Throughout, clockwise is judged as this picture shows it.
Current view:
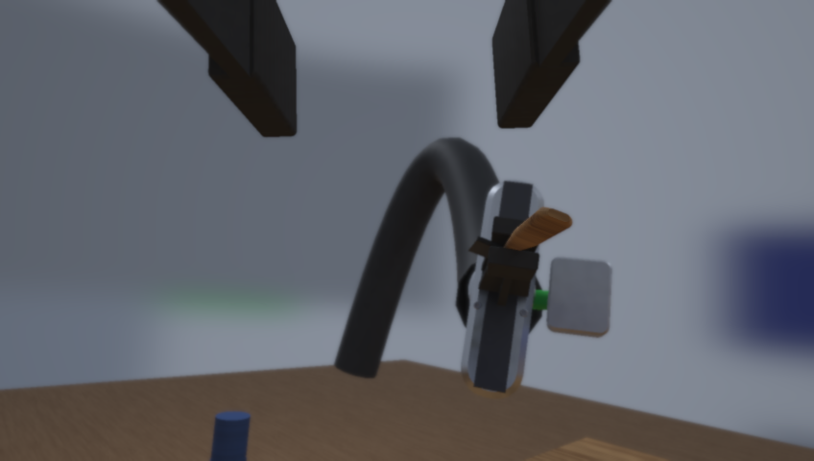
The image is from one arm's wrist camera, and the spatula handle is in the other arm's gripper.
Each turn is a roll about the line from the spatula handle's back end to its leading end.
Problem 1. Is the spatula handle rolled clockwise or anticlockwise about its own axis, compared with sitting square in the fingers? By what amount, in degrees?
11.4° clockwise
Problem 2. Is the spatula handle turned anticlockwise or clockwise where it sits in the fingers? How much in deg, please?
11.4° clockwise
